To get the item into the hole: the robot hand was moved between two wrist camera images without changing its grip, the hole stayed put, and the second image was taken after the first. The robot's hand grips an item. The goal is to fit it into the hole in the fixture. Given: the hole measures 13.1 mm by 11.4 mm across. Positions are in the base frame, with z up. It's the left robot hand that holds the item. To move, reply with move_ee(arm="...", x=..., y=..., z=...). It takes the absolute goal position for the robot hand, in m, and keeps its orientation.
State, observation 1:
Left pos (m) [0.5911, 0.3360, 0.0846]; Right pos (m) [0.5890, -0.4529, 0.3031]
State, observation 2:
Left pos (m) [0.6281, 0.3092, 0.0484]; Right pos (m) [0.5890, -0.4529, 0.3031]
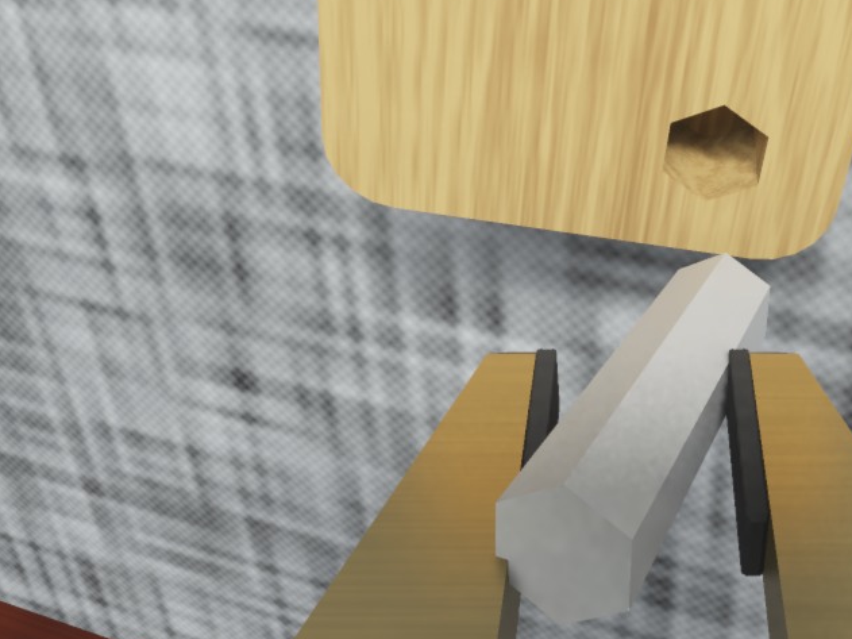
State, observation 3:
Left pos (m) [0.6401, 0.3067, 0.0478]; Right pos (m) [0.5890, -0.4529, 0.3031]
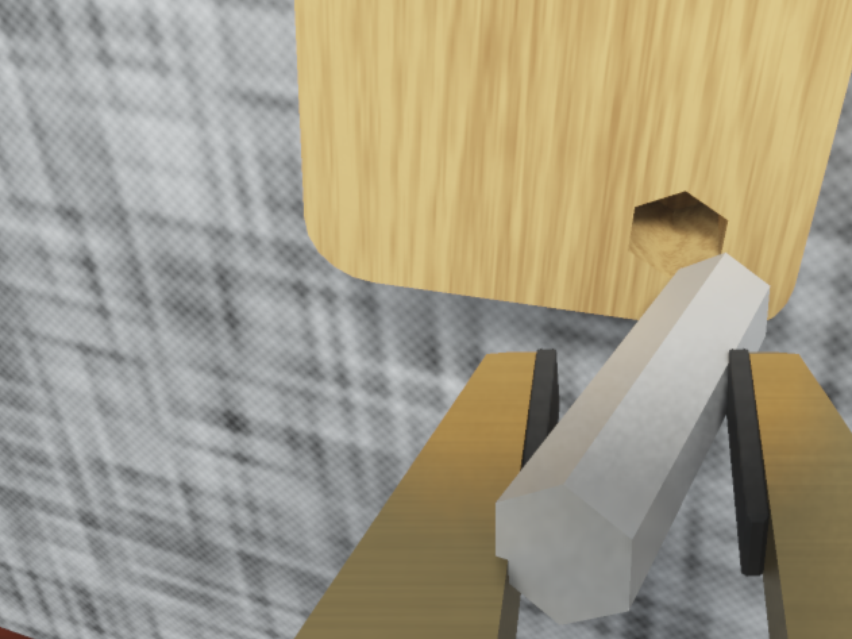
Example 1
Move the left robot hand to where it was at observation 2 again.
move_ee(arm="left", x=0.6281, y=0.3092, z=0.0484)
